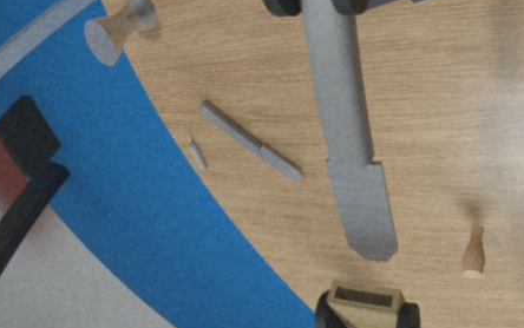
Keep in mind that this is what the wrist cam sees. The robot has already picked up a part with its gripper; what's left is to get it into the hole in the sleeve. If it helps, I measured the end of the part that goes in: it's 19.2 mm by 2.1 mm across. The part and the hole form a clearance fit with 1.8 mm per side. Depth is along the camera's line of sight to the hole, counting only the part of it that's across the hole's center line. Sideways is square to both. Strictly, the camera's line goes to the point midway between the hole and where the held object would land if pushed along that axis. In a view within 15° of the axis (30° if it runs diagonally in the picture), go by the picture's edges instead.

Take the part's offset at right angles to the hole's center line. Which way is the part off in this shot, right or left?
It's off to the right.

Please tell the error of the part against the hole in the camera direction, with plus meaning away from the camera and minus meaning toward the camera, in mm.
+9.9 mm

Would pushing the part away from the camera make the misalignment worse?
Yes

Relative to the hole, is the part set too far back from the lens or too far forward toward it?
Too far back from the lens, 9.9 mm.

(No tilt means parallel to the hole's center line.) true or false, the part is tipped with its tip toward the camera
true

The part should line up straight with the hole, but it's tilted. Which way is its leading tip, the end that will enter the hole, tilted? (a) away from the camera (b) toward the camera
b

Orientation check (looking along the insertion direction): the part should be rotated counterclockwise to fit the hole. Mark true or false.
False

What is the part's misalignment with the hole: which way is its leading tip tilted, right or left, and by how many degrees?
Left, 7 degrees
